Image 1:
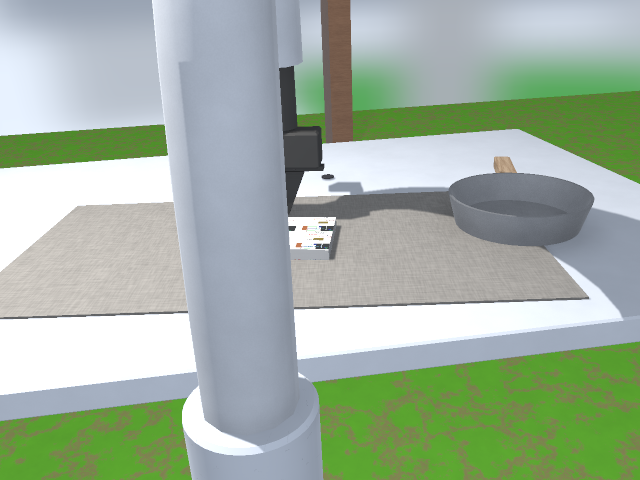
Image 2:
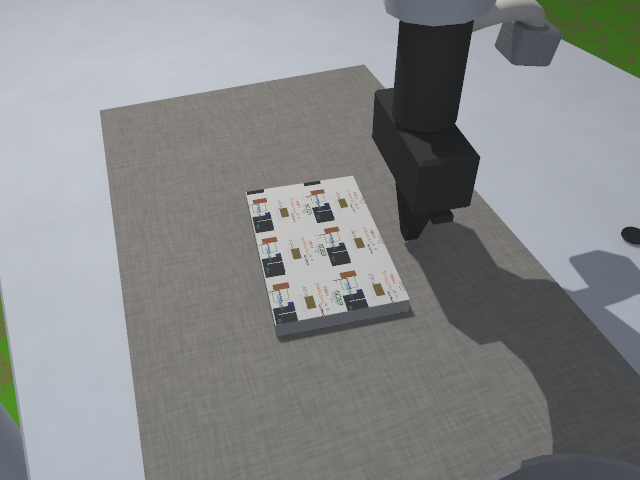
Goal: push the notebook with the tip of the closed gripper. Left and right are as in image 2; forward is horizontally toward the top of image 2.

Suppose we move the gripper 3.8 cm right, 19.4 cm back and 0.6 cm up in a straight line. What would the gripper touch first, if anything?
The pan
